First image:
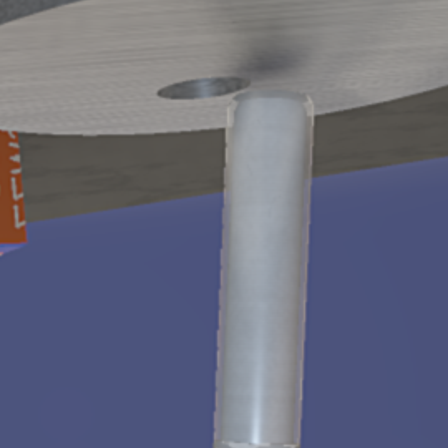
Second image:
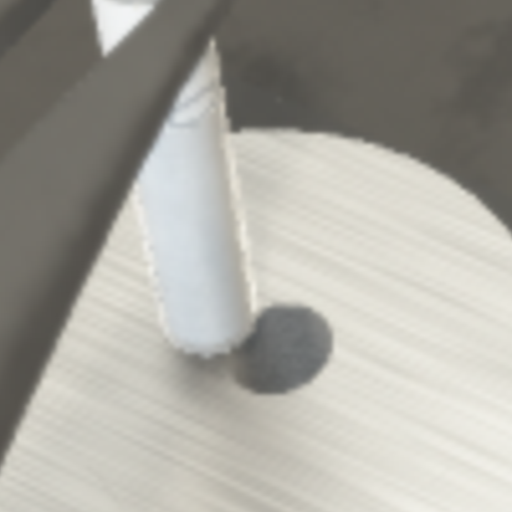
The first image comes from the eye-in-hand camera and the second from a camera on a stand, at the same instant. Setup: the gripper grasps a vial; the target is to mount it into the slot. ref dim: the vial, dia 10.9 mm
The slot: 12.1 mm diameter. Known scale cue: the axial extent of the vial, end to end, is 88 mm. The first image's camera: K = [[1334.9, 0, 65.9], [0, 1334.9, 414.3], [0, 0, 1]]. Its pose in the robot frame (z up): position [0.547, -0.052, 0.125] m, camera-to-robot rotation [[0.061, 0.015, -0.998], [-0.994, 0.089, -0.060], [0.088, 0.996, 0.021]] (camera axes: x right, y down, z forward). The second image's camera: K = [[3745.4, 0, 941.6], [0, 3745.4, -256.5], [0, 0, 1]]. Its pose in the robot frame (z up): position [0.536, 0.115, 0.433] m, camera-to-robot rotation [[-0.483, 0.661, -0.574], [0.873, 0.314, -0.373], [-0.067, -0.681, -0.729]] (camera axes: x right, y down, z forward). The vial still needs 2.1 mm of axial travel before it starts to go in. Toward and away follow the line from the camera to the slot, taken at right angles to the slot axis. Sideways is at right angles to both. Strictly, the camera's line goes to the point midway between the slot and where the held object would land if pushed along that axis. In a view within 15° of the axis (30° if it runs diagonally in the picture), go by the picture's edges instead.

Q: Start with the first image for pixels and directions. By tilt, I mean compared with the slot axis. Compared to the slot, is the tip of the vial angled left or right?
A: Right.
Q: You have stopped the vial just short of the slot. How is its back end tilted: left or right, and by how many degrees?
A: Left, 7°
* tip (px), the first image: [271, 98]
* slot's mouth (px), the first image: [203, 88]
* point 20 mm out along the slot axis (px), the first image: [216, 244]
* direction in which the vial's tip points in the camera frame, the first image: [0.04, -1.00, -0.03]
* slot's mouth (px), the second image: [279, 348]
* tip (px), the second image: [209, 316]
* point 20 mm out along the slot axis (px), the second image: [242, 244]
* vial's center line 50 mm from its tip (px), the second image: [160, 55]
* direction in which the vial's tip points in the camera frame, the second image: [-0.05, 0.65, 0.76]
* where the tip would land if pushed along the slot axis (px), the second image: [213, 327]
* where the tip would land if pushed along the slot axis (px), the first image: [269, 81]
